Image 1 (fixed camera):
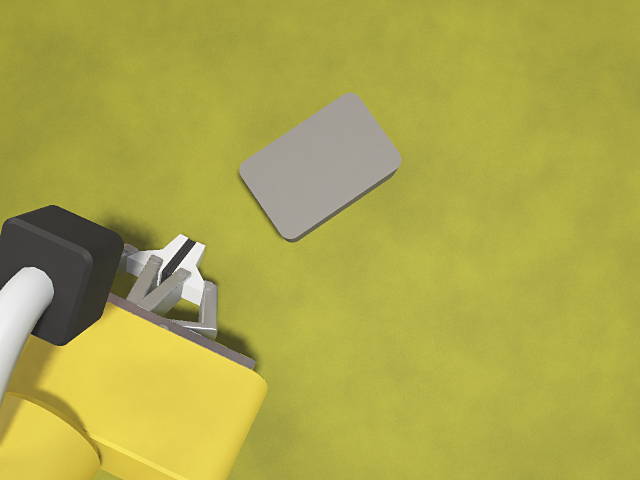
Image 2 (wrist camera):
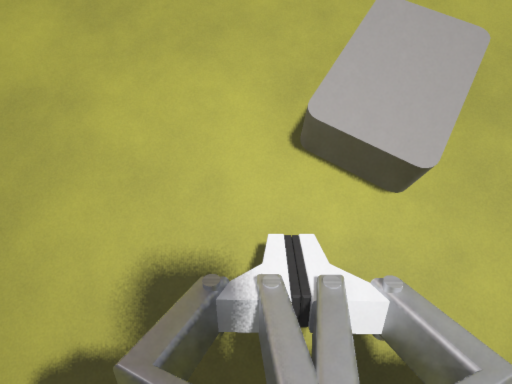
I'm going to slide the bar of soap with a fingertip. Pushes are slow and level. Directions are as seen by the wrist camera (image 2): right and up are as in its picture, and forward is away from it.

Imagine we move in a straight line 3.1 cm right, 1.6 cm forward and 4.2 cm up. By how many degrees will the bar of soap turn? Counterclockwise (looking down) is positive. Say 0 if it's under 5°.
0
